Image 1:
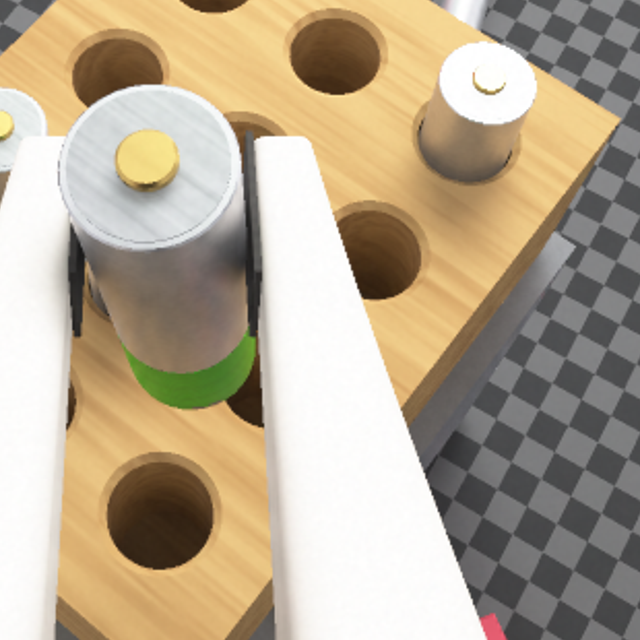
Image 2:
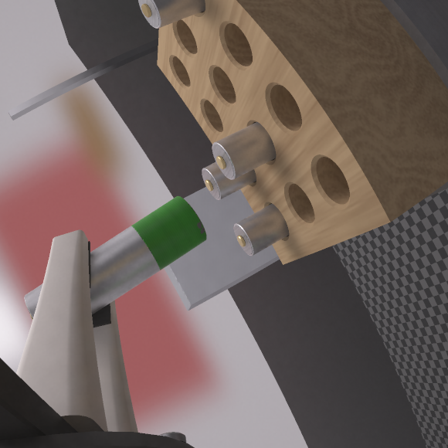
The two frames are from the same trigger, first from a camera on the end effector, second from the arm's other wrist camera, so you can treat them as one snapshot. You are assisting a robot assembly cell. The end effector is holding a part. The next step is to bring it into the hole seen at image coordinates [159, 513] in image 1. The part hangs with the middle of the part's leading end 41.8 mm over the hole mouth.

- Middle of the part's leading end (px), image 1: [191, 348]
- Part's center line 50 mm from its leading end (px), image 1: [148, 163]
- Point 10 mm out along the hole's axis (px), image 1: [158, 495]
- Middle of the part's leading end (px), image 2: [192, 217]
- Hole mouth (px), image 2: [329, 182]
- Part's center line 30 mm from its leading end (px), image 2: [100, 277]
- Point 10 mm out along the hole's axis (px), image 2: [304, 196]
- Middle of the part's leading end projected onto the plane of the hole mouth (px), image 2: [309, 155]
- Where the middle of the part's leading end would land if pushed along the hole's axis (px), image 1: [191, 448]

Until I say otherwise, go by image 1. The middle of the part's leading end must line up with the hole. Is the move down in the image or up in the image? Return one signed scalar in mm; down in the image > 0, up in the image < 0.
9.1

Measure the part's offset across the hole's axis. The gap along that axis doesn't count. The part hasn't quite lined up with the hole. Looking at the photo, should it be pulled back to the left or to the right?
It should be pulled back to the left.

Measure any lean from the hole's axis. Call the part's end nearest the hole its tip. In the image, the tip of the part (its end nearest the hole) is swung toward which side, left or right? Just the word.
right

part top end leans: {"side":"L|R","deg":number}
{"side":"L","deg":4}

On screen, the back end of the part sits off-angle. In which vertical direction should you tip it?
Up

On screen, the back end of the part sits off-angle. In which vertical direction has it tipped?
Down
